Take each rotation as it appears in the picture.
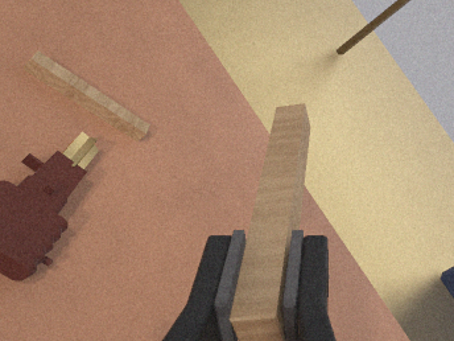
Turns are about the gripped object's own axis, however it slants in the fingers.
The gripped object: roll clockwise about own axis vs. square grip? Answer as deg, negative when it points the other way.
-9
